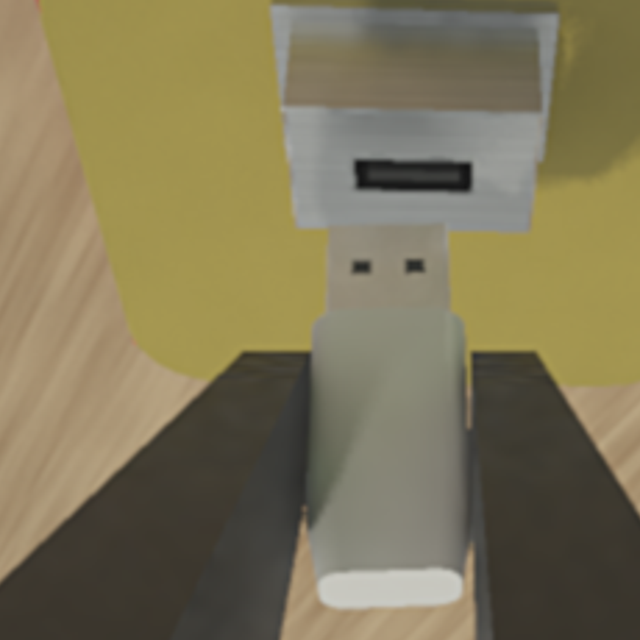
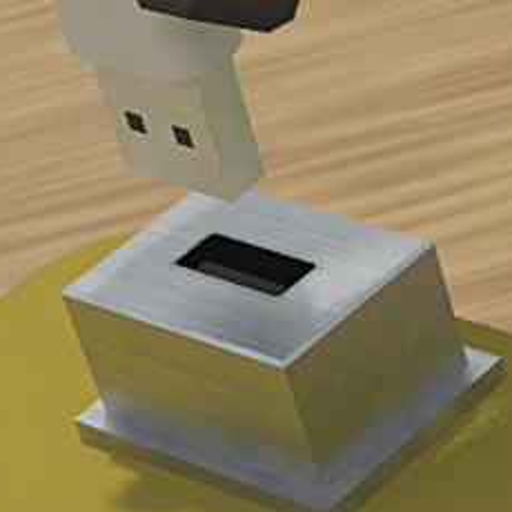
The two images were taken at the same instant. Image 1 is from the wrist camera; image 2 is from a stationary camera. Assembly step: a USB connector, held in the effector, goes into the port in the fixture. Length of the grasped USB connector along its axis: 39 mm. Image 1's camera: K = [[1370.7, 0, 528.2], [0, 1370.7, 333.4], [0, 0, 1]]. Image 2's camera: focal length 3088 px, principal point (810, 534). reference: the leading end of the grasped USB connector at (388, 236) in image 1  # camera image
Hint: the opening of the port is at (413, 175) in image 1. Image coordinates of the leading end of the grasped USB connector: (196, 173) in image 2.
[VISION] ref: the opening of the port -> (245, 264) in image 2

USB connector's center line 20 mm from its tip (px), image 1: (389, 401)
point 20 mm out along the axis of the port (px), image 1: (410, 328)
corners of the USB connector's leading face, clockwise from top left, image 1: (327, 223), (447, 221), (447, 249), (331, 251)
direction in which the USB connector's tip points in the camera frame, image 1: [-0.06, -0.81, 0.58]
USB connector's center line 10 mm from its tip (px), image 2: (164, 69)
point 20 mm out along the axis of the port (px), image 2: (176, 57)
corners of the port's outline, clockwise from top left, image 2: (171, 264), (212, 232), (319, 265), (278, 298)
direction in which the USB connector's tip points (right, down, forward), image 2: [0.13, 0.76, 0.64]
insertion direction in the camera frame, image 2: [0.16, 0.76, 0.63]
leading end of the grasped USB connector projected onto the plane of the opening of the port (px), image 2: (224, 258)
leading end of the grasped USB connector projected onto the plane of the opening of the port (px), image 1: (391, 175)
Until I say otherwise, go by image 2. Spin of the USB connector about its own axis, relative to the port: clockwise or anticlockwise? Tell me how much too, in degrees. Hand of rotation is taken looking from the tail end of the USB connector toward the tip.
anticlockwise, 1.1 degrees
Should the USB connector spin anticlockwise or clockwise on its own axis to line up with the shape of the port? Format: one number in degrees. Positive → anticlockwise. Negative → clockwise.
-1.1
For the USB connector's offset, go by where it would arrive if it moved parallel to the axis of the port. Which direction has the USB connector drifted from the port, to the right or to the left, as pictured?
It has drifted to the left.
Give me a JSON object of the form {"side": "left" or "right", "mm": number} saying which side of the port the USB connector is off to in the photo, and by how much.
{"side": "left", "mm": 1.4}
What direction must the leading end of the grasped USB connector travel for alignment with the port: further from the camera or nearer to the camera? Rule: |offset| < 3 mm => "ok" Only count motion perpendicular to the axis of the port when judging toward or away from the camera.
ok
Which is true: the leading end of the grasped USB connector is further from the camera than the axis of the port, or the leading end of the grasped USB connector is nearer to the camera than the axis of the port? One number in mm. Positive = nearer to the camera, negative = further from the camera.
-1.9
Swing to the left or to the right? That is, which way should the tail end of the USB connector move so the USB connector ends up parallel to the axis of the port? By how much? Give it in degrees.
left, 1.2 degrees
